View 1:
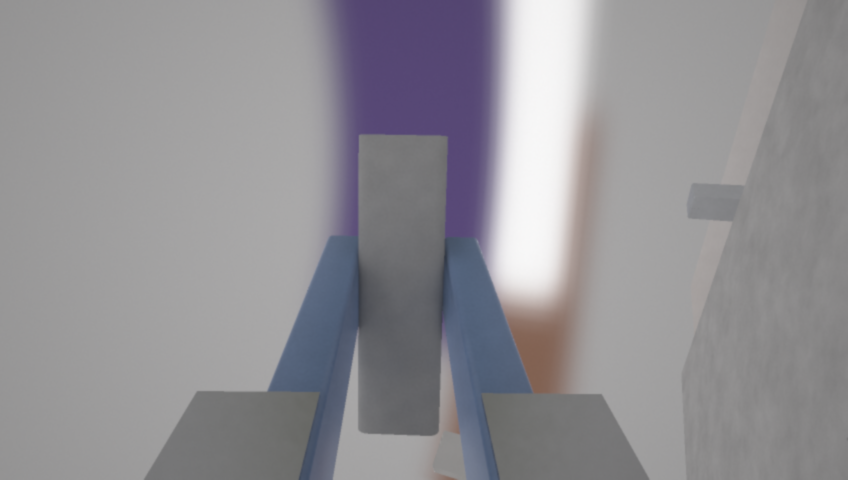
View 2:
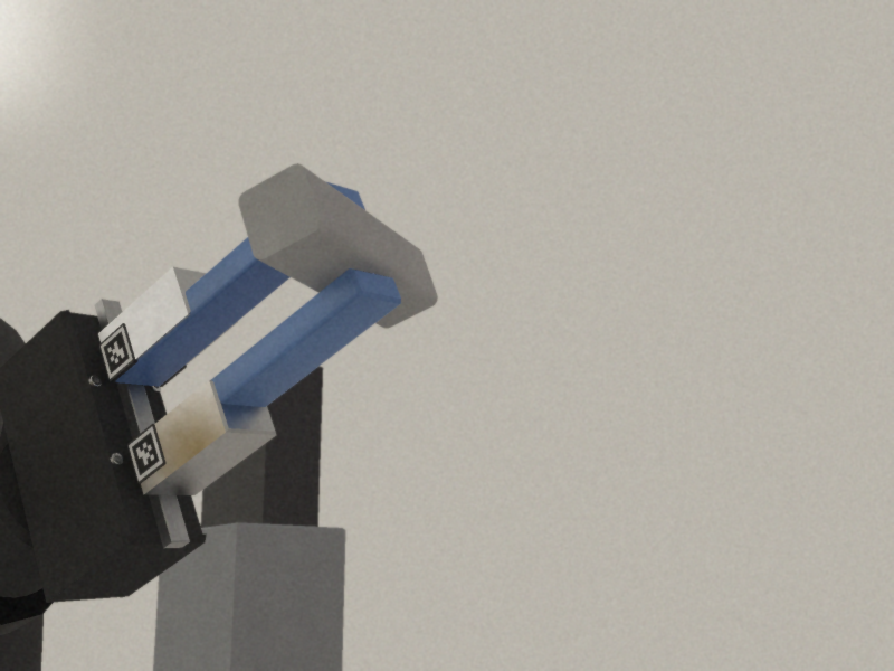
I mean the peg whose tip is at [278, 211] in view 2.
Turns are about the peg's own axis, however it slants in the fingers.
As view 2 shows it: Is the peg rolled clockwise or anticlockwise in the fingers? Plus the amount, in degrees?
3.0° clockwise
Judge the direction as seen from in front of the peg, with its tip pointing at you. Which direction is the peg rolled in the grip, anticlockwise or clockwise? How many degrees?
3.0° clockwise
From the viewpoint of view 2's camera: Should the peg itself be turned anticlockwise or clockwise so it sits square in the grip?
Anticlockwise
